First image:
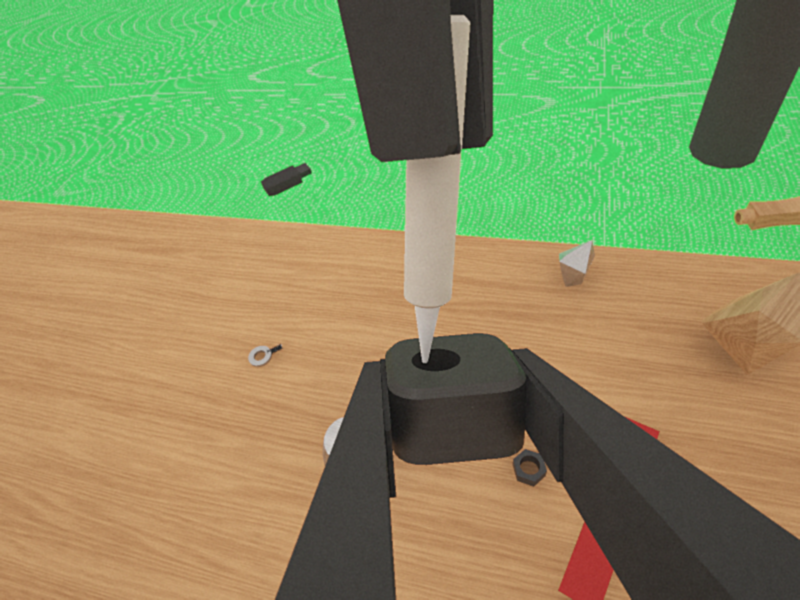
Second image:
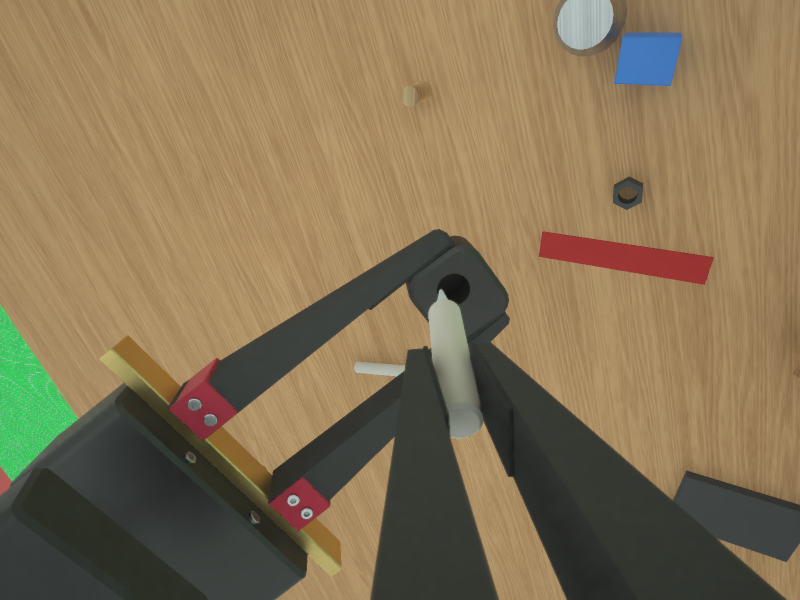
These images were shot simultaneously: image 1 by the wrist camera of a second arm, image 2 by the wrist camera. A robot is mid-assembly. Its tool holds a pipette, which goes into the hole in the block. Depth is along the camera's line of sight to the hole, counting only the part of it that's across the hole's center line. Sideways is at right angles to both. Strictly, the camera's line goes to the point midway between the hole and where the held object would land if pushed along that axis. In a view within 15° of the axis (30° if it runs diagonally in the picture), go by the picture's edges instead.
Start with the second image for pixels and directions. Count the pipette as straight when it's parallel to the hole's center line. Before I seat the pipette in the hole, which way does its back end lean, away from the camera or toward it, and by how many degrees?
Away from the camera, by 5 degrees.
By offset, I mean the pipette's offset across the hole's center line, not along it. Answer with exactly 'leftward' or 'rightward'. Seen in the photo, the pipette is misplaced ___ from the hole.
leftward
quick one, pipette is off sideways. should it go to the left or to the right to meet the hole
to the right
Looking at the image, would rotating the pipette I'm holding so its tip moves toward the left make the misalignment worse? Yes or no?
No
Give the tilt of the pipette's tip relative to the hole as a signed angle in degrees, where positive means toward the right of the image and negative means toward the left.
+7°
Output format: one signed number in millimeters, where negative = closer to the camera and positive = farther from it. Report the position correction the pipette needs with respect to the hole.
2.4
